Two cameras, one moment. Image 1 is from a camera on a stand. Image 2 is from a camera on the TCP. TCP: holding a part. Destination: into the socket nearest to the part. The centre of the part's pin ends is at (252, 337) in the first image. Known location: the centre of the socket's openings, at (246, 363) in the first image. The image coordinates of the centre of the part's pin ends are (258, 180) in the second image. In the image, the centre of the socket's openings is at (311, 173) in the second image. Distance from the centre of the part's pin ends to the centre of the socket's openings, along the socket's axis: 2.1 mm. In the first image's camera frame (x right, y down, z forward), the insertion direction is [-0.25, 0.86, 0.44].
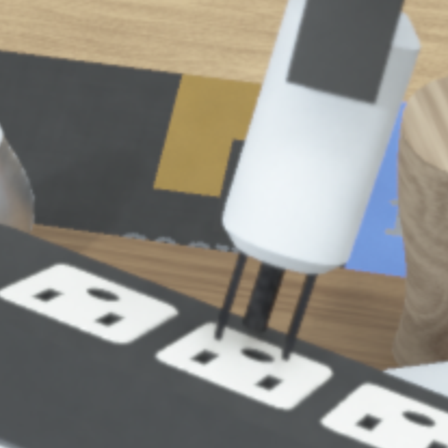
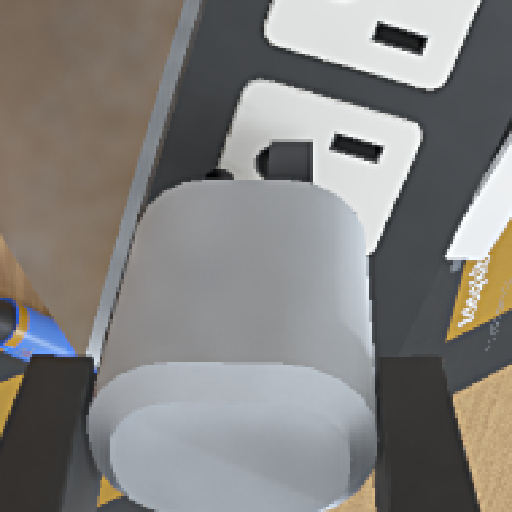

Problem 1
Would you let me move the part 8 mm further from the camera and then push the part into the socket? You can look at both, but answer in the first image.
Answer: Not yet. That move goes the wrong way. Turn the part 18° clockwise, as seen from its rear end. Shift the part 8 mm nearer to the camera. Then guide it straight in.
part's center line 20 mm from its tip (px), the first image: (285, 235)
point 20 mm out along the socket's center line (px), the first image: (277, 259)
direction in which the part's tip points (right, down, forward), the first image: [-0.28, 0.87, 0.41]
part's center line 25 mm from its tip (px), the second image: (248, 271)
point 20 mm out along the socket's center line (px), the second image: (315, 245)
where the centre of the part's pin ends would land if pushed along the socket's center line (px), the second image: (258, 173)
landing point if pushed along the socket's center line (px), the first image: (249, 348)
